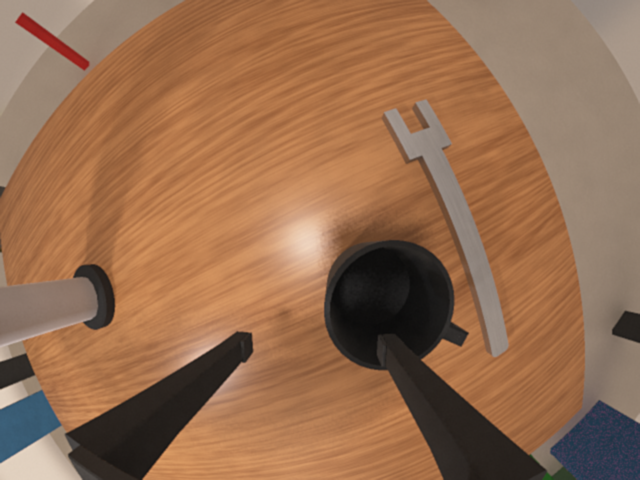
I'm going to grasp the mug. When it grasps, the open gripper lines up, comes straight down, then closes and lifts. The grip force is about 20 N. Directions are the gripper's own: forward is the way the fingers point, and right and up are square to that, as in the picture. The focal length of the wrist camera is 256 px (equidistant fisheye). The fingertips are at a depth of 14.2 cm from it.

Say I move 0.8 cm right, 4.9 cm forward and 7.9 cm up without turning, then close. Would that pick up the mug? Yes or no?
No

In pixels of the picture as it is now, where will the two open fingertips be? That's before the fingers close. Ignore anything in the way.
(279, 219) and (377, 219)

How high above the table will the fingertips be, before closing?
5.0 cm

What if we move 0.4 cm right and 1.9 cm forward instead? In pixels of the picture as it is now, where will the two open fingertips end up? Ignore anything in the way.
(266, 333) and (378, 334)

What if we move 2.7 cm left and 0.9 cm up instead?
(212, 325) and (332, 331)

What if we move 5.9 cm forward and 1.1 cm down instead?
(274, 329) and (364, 330)

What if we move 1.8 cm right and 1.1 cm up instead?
(280, 328) and (406, 326)

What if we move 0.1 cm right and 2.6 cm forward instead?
(264, 328) and (372, 330)

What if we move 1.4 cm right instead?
(274, 344) and (399, 343)

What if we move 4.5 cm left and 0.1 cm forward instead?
(191, 334) and (302, 344)

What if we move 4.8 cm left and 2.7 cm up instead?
(182, 295) and (296, 302)
